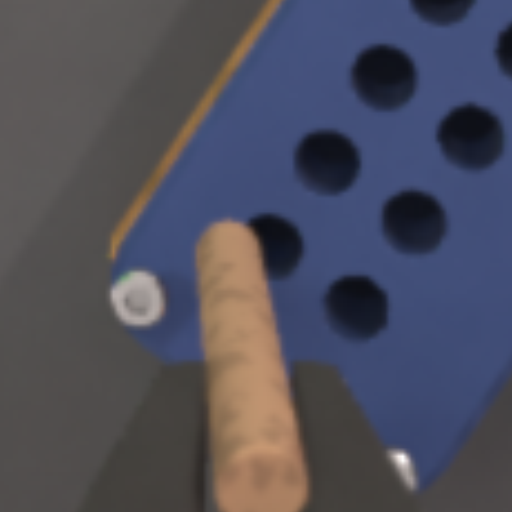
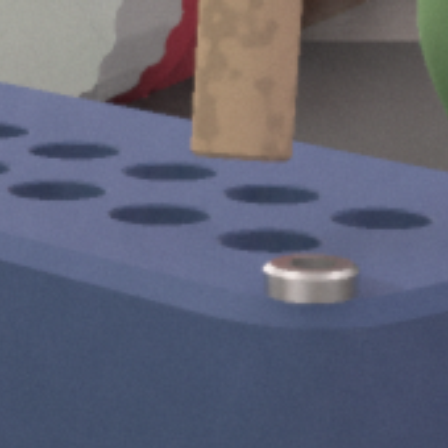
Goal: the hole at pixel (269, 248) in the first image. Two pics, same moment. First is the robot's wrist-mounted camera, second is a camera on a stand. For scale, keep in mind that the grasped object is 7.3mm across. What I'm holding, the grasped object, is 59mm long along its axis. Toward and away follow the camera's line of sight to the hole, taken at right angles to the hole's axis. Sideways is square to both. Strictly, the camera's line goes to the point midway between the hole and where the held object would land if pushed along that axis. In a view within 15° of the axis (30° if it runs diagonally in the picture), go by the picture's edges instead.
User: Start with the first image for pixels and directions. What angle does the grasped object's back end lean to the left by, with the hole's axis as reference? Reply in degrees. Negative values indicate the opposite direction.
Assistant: -9.7
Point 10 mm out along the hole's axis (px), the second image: (272, 104)
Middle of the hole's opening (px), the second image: (270, 240)
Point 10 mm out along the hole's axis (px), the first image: (260, 274)
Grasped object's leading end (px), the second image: (241, 159)
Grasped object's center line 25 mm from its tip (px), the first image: (239, 332)

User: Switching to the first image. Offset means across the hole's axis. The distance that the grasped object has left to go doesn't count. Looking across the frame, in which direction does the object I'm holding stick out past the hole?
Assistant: To the left.

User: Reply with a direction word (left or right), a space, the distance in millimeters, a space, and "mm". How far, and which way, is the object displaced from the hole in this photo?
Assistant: left 4.3 mm
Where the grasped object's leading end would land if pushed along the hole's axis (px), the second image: (240, 250)
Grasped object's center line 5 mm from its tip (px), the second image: (245, 88)
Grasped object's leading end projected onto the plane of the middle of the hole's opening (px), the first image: (235, 235)
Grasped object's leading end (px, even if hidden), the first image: (227, 252)

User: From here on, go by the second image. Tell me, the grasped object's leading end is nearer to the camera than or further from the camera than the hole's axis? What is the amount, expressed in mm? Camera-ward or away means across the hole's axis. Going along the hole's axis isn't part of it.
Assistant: Nearer, 3.7 mm

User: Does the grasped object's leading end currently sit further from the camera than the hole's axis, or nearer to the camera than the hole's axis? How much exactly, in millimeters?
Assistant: Nearer, 3.7 mm
